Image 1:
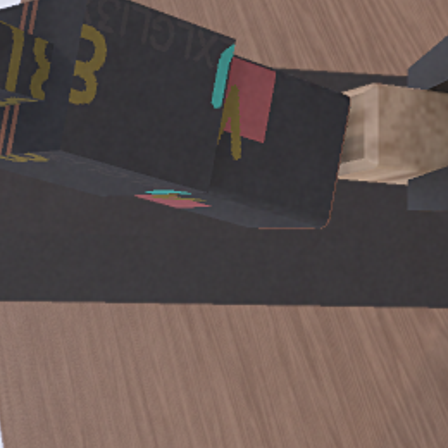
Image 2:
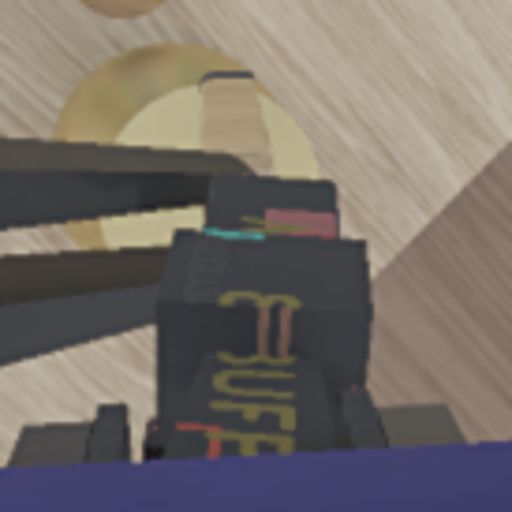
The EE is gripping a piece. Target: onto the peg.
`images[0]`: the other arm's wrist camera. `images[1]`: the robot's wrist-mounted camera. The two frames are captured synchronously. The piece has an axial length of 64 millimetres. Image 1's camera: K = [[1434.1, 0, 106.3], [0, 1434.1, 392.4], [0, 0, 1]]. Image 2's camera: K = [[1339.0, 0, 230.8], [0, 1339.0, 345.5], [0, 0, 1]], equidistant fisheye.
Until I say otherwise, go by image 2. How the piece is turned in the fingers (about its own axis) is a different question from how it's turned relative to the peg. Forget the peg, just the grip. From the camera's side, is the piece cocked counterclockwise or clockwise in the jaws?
clockwise
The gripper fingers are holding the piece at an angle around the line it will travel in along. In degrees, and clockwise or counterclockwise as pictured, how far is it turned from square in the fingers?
5.0 degrees, clockwise
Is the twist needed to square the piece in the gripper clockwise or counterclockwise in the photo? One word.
counterclockwise
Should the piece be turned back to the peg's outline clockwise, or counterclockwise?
counterclockwise
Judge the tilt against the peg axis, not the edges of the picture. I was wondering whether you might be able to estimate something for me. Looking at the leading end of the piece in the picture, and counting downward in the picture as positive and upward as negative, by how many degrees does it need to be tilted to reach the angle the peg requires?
+8.8°
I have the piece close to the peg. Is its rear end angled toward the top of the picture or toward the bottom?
Bottom
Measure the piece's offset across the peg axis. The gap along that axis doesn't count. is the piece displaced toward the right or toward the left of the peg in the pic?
toward the right
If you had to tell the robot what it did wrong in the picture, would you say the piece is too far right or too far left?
I'd say it's too far right.
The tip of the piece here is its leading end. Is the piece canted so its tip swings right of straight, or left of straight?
Right
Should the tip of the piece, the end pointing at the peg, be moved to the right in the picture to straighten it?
No
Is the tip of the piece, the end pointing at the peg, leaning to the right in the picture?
Yes
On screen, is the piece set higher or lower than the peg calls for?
higher
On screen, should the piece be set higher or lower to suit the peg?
lower
